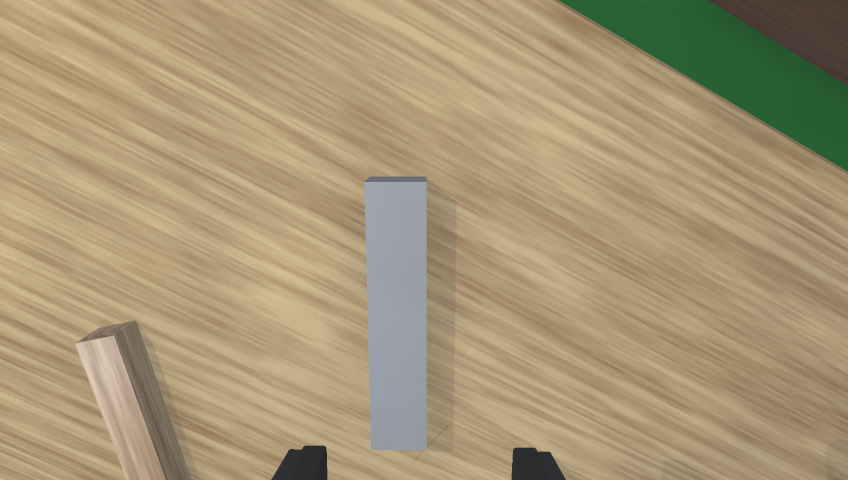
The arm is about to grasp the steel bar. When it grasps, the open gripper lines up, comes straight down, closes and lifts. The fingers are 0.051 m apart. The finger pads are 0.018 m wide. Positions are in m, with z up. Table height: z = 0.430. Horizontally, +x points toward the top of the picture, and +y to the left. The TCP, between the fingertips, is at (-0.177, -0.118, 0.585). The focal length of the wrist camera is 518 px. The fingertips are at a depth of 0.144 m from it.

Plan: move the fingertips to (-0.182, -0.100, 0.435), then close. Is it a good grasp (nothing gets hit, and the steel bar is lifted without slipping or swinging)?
Yes.

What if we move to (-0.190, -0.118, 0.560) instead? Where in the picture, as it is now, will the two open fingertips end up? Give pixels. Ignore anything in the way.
(343, 464) and (497, 465)

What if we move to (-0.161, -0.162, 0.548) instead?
(472, 366) and (621, 368)

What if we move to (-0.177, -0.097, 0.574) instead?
(262, 453) and (432, 455)

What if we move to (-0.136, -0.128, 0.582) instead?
(357, 338) and (548, 340)

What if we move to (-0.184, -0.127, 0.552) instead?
(371, 433) and (519, 434)
